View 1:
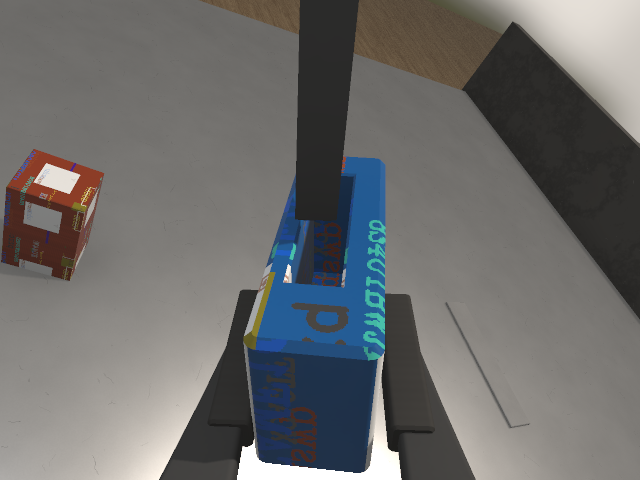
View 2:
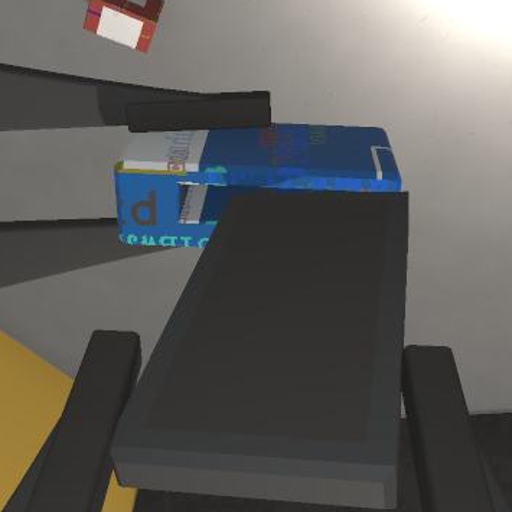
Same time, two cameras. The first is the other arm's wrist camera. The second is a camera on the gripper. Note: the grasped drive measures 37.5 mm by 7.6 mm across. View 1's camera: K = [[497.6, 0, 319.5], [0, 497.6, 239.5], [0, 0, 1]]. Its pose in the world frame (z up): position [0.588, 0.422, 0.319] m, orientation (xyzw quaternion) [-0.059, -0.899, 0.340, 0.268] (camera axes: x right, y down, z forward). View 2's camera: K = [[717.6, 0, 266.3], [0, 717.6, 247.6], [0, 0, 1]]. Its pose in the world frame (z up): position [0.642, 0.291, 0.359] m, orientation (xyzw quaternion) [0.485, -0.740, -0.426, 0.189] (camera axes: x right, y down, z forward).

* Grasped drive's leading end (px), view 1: [314, 165]
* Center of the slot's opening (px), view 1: [325, 219]
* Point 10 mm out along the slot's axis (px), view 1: [326, 174]
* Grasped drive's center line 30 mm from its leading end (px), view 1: [322, 19]
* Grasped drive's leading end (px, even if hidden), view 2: [320, 204]
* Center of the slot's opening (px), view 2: [265, 206]
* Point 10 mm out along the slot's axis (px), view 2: [263, 227]
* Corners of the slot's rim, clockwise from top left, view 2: [177, 184], [354, 192], [350, 228], [178, 220]
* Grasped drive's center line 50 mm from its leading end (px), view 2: [280, 354]
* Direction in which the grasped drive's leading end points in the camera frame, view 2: [0.19, -0.52, 0.83]
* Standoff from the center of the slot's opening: 5.6 mm
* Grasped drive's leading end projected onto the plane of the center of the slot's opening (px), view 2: [319, 194]
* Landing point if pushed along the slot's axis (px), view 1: [314, 188]
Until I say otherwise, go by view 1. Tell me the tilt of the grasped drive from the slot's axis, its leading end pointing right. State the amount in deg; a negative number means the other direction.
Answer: -2.4
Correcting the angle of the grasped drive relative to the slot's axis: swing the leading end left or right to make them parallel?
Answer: Right
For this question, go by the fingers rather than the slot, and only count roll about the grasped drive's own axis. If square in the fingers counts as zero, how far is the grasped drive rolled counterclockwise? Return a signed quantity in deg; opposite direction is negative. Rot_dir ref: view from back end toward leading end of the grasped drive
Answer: +7.9
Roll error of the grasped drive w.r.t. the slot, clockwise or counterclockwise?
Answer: Counterclockwise
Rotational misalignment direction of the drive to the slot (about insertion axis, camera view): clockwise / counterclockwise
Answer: counterclockwise
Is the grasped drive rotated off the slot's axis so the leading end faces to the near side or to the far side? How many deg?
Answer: Far side, 9.1°
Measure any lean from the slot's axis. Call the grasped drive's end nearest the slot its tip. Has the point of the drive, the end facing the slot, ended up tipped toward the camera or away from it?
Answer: Away from it
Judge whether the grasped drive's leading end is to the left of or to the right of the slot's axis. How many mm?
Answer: Left, 2.4 mm
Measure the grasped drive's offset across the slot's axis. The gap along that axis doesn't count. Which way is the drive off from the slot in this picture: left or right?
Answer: left
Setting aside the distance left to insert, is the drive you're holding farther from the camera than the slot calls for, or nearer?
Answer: Farther
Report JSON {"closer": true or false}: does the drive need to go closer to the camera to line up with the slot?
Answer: {"closer": true}
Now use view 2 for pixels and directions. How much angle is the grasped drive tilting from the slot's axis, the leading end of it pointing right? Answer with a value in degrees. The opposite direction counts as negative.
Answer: +8.9
